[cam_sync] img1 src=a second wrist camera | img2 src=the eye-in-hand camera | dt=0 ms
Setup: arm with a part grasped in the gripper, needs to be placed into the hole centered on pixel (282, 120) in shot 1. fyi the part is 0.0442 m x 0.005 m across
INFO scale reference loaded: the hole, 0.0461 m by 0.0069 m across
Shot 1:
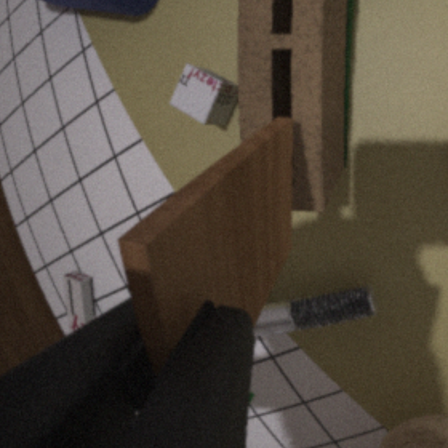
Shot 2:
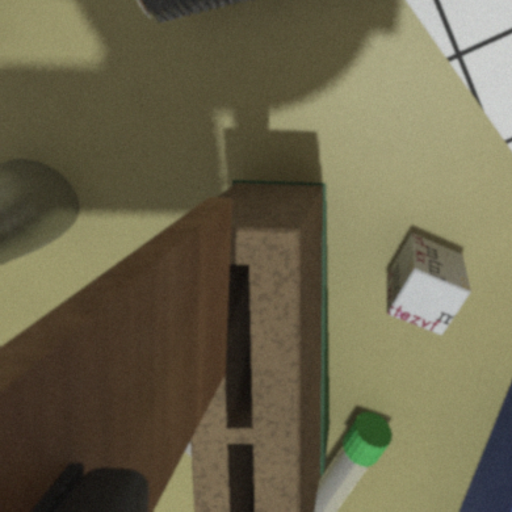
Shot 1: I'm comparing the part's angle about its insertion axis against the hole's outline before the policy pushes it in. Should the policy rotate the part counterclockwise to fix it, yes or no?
Yes.
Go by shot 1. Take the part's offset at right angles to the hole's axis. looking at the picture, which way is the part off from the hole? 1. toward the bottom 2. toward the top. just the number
1
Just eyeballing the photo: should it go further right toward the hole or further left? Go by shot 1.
It should go further left.
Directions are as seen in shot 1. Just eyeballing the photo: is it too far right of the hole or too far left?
It's too far right.
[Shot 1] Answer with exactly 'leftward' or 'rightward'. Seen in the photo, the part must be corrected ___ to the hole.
leftward
